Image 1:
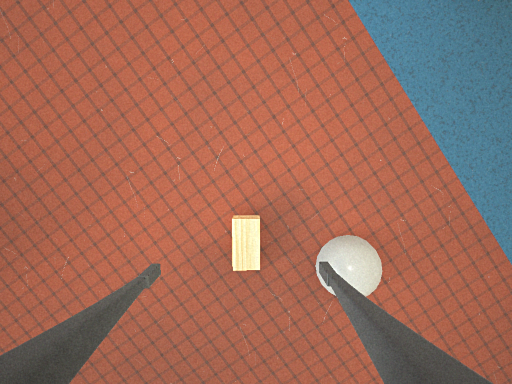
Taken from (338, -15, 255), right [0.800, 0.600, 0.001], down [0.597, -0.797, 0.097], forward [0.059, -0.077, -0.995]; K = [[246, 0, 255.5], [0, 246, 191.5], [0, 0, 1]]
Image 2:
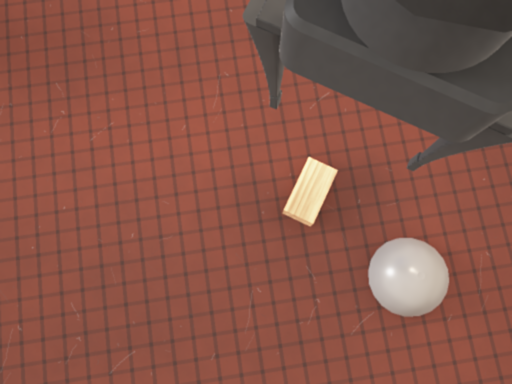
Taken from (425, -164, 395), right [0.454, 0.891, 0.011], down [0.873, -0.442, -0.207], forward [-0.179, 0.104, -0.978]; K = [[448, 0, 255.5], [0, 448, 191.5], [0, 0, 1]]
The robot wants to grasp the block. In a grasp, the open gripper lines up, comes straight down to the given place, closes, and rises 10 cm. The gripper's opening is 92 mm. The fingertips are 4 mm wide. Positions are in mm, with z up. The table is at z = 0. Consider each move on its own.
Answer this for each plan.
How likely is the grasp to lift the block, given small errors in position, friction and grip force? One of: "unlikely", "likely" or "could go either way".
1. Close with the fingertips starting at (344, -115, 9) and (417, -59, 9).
likely
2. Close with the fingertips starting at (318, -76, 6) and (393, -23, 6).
unlikely
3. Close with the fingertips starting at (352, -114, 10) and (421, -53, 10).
likely
